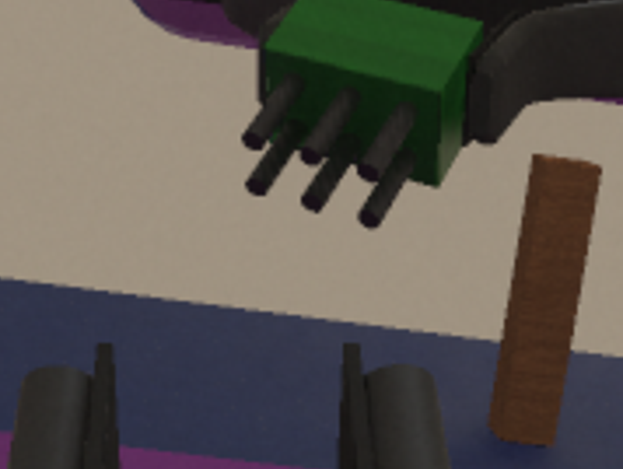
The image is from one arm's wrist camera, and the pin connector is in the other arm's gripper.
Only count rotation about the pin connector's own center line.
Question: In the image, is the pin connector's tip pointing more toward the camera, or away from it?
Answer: Toward
